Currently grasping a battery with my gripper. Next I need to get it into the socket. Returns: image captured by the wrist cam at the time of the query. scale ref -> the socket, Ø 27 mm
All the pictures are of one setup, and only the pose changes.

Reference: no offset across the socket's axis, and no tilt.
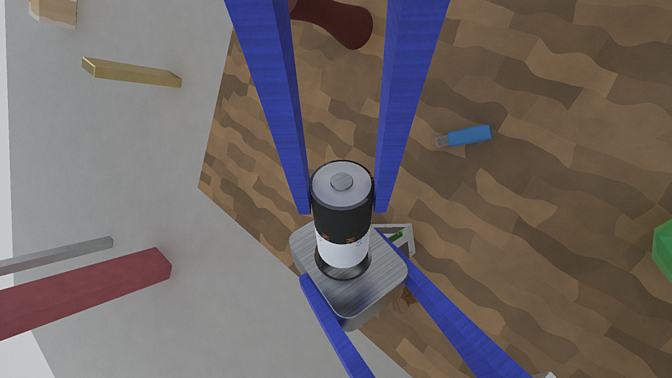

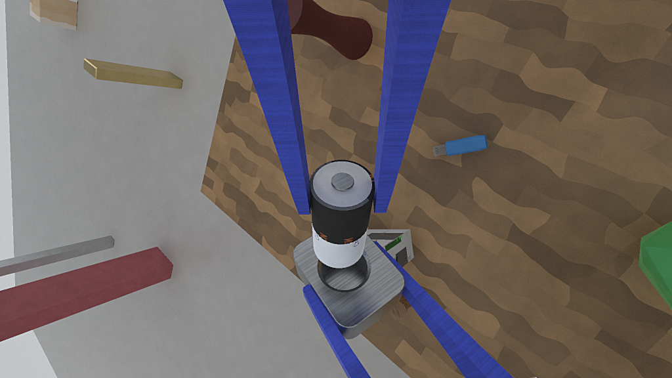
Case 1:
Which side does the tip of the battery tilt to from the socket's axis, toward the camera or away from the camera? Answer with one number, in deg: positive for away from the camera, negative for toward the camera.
0
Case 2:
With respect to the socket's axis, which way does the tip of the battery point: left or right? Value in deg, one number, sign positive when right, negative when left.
-3
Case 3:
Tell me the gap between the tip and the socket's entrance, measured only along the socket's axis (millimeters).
24.7 mm

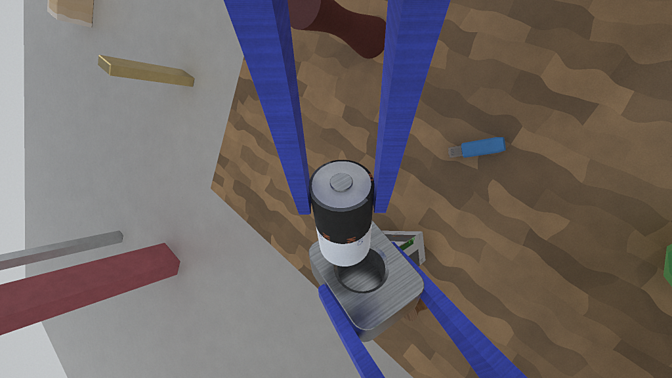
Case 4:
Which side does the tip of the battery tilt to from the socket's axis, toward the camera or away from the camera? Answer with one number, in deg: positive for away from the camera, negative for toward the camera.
2
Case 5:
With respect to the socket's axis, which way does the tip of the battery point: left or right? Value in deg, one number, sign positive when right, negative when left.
1
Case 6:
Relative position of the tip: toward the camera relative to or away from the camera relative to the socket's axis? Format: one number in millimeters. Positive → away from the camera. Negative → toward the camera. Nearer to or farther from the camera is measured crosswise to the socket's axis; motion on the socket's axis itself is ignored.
2.9
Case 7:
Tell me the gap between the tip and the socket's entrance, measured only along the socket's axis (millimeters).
20.0 mm

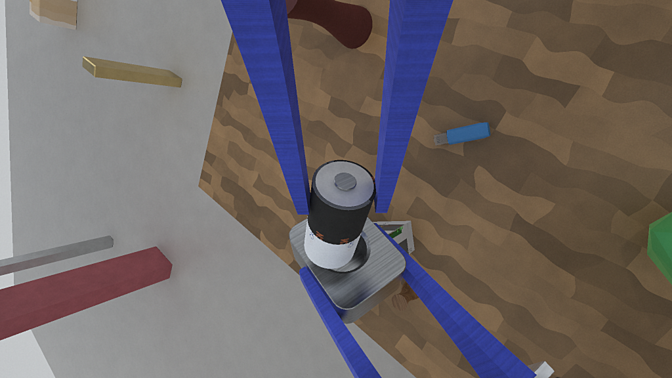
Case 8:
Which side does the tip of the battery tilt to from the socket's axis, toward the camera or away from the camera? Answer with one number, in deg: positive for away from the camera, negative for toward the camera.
0
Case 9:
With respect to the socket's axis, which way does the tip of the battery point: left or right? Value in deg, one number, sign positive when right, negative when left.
-9
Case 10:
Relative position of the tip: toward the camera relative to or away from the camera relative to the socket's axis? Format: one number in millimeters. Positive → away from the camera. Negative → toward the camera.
-4.6
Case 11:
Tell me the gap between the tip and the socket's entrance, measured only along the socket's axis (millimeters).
10.7 mm

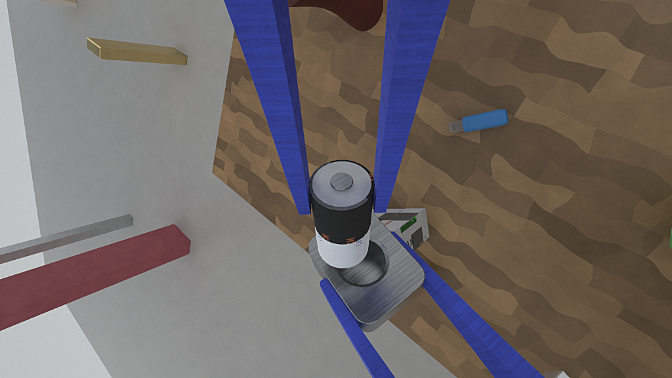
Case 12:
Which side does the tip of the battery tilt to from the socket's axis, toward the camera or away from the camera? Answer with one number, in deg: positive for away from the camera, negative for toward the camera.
-5
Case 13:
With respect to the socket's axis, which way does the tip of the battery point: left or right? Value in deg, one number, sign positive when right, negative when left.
-3
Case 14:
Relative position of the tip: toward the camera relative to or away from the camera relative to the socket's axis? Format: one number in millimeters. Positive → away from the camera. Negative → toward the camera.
1.5
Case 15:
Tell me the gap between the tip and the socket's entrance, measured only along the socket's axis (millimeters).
17.4 mm

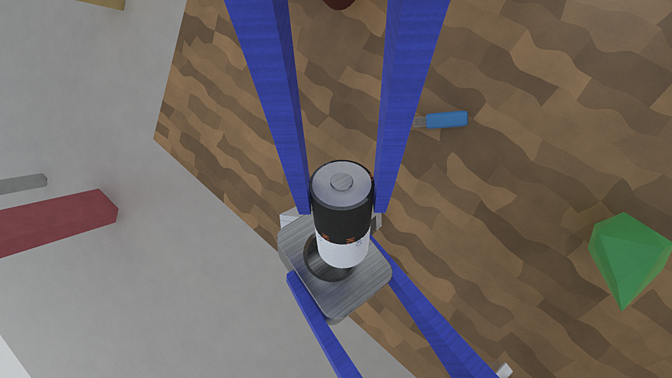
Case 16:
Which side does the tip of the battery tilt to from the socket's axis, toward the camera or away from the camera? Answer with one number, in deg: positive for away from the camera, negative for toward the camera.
-6
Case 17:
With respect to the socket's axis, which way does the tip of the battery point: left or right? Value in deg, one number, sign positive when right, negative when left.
11
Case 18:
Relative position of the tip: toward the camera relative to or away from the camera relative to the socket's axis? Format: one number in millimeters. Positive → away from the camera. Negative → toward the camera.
1.6
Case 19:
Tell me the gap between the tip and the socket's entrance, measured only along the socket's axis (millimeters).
13.6 mm

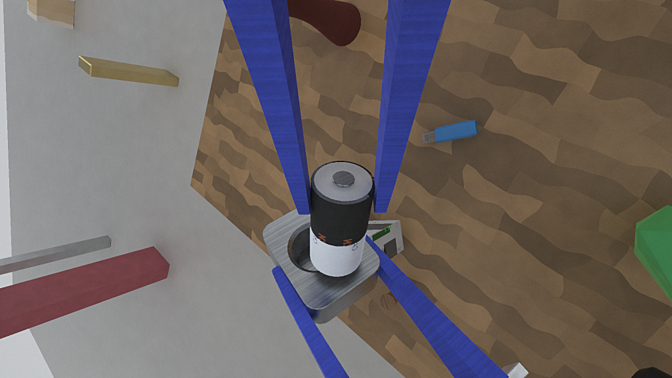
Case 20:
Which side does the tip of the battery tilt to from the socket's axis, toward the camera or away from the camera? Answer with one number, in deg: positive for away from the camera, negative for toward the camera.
-7
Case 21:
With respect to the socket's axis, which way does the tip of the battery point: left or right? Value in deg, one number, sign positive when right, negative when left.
-6
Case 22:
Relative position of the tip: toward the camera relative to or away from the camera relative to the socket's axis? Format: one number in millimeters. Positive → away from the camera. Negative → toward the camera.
-9.7
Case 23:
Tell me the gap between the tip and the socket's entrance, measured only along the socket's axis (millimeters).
6.3 mm
